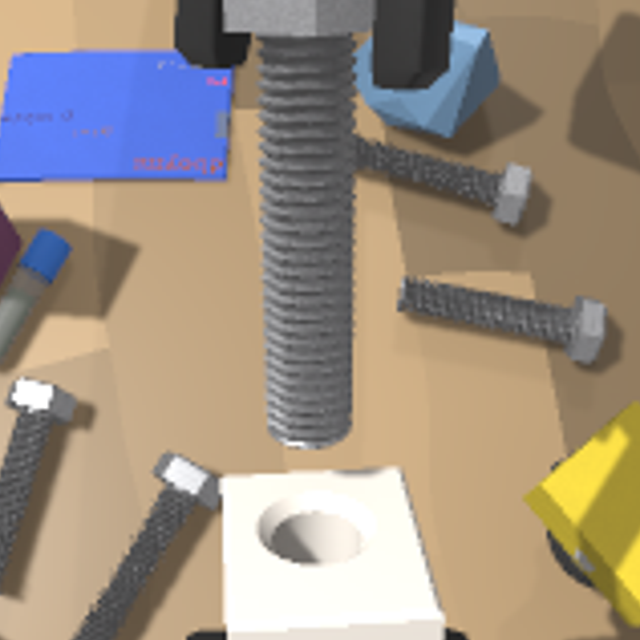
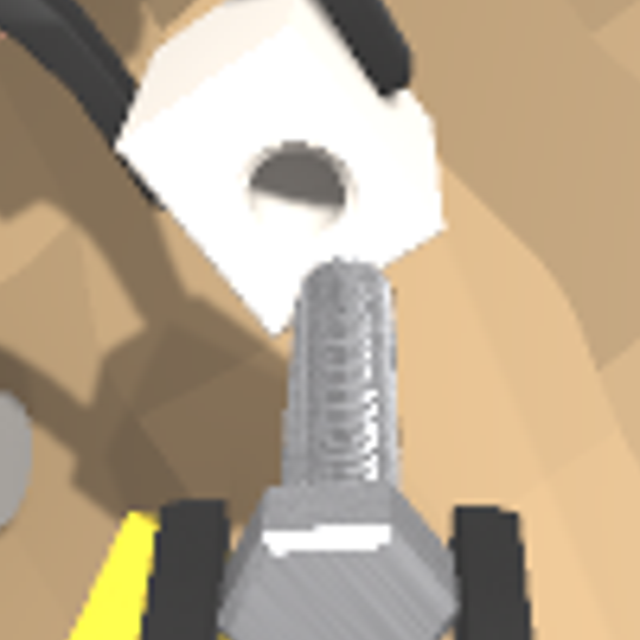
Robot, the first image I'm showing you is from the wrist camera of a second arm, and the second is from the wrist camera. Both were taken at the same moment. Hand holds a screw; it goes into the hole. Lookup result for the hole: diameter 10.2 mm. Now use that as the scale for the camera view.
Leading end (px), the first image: (309, 428)
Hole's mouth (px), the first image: (316, 527)
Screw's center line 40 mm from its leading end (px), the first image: (306, 79)
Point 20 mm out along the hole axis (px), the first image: (316, 368)
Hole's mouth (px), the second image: (295, 202)
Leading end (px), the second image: (345, 298)
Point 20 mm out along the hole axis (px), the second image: (286, 287)
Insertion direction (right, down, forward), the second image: [0.01, -0.46, 0.89]
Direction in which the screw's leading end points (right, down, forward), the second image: [0.01, -0.46, 0.89]
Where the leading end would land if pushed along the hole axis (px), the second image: (346, 266)
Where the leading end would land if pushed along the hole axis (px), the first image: (309, 481)
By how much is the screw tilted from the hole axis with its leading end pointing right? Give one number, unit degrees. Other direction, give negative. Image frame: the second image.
0
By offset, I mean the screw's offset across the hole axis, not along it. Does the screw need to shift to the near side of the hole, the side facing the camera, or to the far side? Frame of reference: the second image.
near
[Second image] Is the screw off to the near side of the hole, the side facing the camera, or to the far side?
far
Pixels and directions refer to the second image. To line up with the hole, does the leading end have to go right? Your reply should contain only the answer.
No
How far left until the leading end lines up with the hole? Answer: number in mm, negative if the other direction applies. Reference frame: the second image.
+5.6
